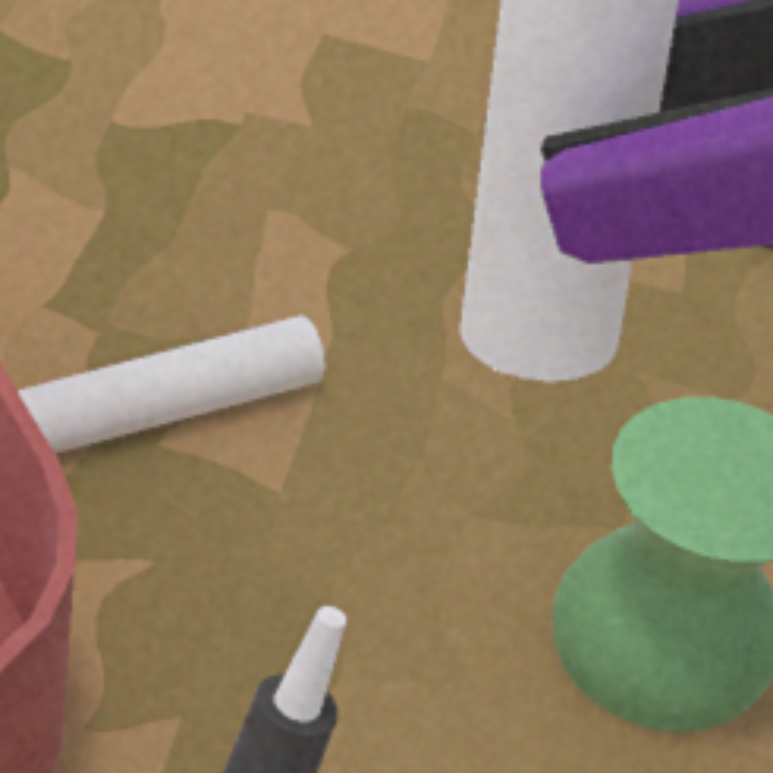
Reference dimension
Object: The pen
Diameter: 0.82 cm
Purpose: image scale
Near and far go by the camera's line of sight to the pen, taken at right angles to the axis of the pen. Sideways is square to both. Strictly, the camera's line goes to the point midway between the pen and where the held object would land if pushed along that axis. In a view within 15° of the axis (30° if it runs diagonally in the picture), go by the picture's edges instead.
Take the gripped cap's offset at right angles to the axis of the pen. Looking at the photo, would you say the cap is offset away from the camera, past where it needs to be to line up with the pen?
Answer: No

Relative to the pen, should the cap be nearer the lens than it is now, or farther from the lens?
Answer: Farther

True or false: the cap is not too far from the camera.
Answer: True

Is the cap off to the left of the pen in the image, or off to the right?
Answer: It's off to the right.

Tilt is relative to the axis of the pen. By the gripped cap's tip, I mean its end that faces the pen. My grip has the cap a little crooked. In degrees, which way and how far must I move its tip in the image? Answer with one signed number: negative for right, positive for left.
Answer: 12°
